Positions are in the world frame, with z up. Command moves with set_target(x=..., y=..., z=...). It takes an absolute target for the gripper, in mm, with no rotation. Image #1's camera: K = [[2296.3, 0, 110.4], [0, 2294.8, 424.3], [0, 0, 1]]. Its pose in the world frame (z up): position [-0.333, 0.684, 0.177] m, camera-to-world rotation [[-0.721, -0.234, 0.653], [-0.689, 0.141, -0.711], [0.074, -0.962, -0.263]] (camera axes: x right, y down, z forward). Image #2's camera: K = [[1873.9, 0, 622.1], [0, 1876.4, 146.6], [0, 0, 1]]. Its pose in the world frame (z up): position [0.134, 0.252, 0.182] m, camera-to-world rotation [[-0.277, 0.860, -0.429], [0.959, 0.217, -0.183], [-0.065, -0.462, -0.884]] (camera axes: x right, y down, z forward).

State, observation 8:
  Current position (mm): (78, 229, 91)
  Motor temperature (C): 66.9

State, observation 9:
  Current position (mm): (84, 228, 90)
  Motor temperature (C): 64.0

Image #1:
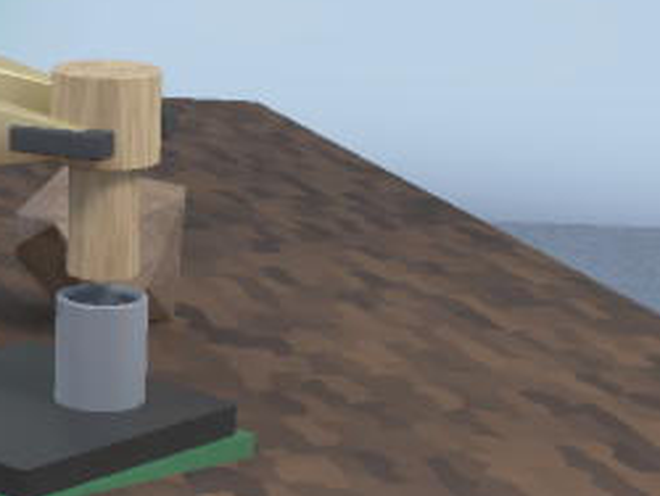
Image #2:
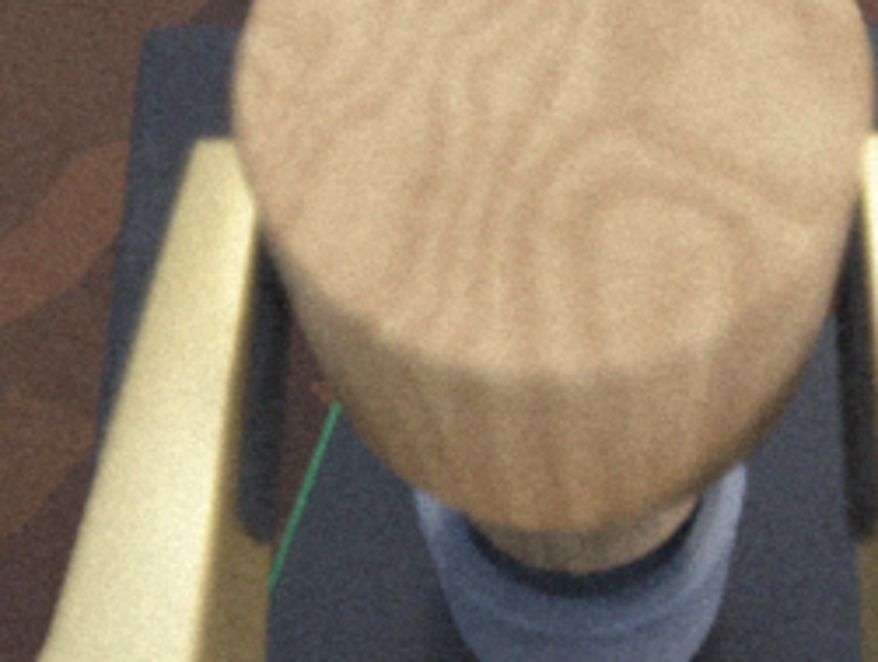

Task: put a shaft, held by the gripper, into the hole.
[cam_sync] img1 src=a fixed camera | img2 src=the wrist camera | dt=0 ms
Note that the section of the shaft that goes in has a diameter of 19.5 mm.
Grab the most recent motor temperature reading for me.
64.0 C
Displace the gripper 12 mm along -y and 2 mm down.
set_target(x=84, y=216, z=88)
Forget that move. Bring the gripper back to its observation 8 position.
set_target(x=78, y=229, z=91)
